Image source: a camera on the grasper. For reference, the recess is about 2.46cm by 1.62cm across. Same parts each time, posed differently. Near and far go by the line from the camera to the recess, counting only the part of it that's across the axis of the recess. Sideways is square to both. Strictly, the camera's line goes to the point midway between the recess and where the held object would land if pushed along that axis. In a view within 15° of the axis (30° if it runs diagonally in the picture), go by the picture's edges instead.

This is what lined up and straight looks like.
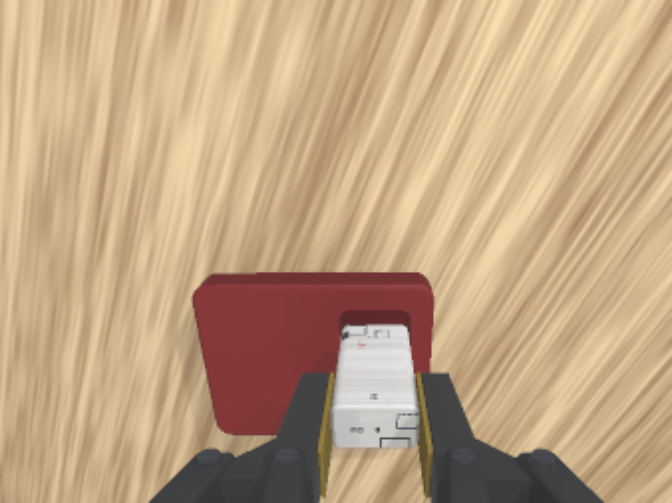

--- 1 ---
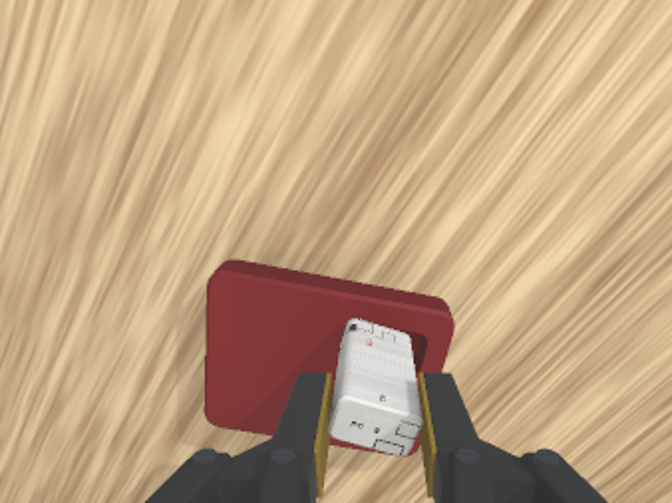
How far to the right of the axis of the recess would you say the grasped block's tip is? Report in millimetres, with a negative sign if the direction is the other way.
-4.7
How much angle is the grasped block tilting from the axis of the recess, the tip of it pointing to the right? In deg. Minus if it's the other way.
0
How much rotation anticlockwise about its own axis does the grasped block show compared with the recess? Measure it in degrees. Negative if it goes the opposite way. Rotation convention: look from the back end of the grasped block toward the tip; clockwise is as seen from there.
-7
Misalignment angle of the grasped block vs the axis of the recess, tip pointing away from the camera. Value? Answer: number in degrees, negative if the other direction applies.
0
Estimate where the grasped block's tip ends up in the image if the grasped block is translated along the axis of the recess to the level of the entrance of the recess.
(375, 339)

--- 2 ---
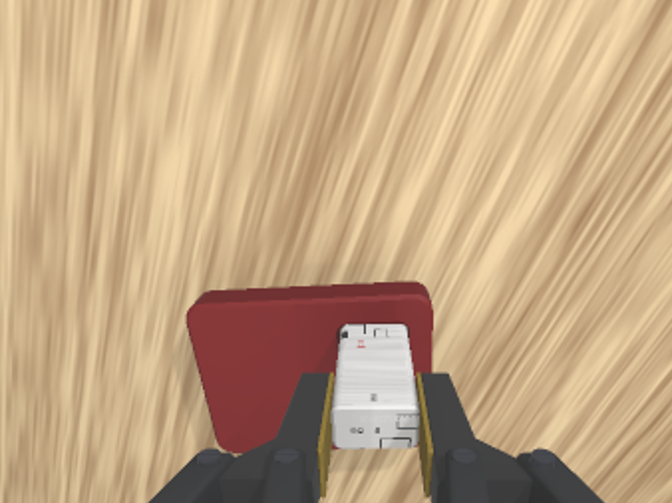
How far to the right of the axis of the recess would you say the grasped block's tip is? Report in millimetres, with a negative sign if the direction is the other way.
0.1
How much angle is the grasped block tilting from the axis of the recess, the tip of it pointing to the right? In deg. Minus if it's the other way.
0
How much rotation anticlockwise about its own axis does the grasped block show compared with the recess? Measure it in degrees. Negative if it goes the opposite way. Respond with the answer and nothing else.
-2
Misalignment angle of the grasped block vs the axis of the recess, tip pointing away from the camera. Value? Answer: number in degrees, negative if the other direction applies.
0
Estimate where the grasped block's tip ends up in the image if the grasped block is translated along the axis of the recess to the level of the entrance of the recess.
(373, 338)

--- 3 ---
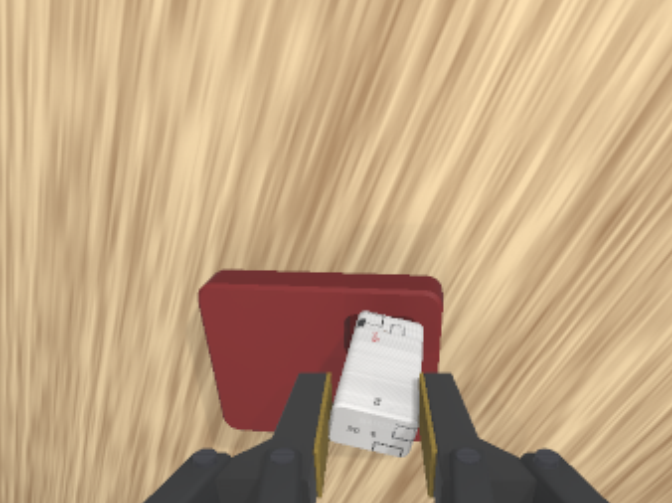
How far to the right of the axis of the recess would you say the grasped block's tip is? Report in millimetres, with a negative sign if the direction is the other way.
2.3
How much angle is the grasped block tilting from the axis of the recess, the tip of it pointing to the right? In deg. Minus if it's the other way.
0
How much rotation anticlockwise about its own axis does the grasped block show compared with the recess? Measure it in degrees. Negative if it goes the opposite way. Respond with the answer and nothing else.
-12
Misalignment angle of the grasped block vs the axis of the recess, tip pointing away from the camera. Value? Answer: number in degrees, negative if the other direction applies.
-2
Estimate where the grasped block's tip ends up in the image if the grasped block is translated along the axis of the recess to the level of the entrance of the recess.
(388, 331)

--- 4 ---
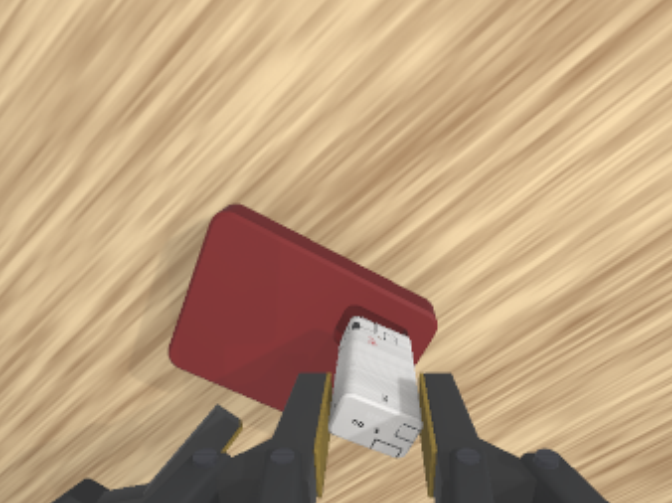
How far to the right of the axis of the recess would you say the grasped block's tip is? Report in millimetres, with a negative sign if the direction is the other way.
1.5
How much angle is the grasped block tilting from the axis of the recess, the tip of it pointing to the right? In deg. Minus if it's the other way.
0
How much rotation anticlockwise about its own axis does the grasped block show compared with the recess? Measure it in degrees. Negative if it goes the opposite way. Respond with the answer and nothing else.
3
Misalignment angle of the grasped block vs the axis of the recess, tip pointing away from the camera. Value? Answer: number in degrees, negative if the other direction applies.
0
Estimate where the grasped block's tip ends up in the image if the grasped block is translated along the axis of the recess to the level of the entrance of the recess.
(375, 332)

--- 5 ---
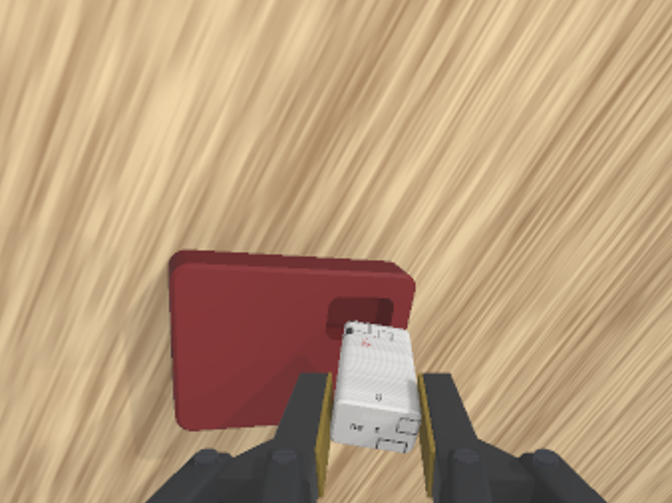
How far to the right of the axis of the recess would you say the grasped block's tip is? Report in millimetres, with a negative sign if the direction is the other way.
-1.2
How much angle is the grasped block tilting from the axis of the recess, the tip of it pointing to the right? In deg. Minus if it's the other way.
15
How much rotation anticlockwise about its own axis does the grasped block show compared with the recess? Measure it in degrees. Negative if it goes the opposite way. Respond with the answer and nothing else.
-1
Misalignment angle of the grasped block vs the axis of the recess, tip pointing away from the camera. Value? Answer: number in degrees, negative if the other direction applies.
16
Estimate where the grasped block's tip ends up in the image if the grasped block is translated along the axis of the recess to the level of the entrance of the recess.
(359, 324)

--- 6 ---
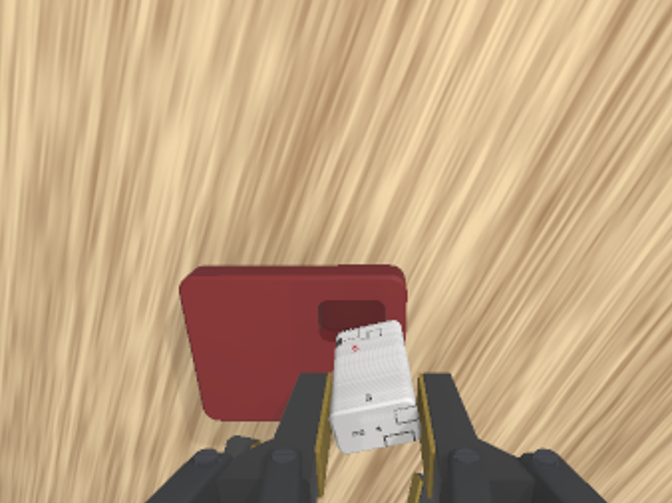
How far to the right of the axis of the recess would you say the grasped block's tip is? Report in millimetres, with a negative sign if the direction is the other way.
7.2
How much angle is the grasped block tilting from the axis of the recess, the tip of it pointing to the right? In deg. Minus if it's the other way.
-2
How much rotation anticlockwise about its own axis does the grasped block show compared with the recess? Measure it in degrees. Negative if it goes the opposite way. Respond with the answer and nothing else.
12
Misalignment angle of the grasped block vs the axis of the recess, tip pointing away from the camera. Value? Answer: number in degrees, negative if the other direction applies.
0
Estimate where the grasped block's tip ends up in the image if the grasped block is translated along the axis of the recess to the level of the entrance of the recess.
(371, 320)

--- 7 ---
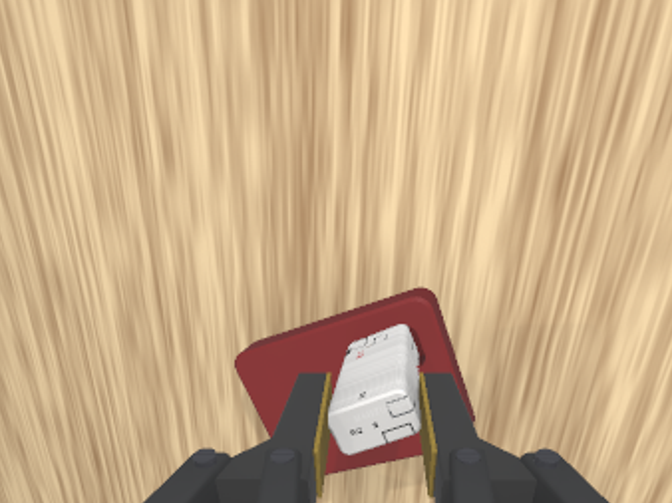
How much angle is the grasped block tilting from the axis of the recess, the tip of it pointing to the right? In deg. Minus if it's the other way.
-7
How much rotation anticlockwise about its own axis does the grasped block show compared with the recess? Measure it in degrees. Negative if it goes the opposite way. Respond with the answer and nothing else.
2
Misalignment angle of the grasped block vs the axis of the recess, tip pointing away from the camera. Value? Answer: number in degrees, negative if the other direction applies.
3
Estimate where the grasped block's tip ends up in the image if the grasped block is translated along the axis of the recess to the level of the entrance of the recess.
(389, 338)
